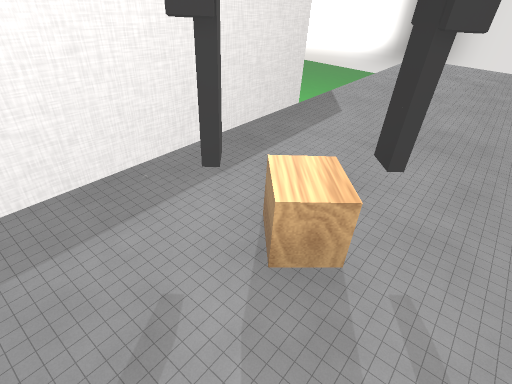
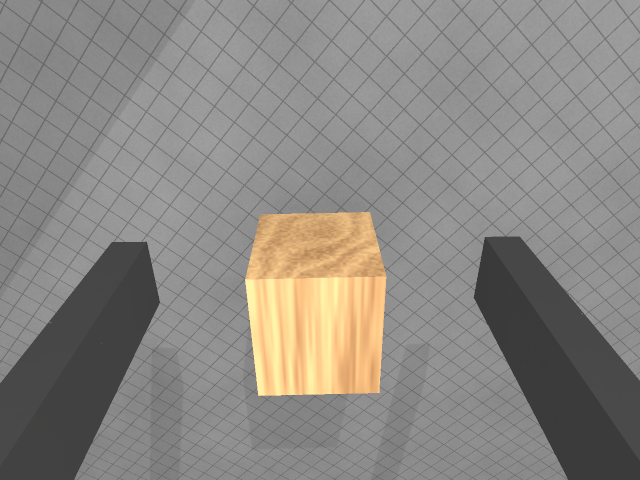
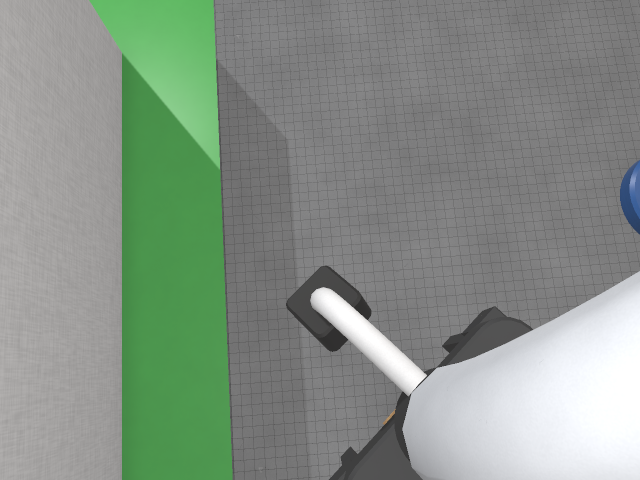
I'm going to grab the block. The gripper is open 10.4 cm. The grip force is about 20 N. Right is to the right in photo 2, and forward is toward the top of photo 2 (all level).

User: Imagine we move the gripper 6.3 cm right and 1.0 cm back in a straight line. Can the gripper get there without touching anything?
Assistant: No.
